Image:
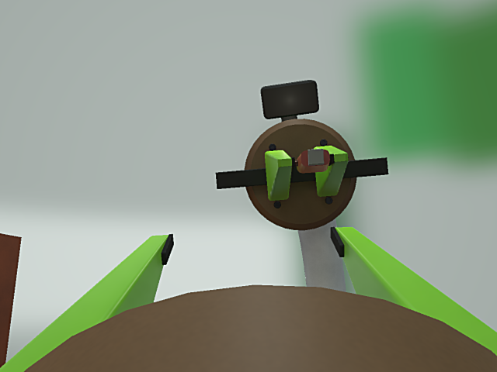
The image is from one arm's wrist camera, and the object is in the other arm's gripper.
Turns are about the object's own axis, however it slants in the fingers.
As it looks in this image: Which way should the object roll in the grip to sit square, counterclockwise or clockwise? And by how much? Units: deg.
1° counterclockwise
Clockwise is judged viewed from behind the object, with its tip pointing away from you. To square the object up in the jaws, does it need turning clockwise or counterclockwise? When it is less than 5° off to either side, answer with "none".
none
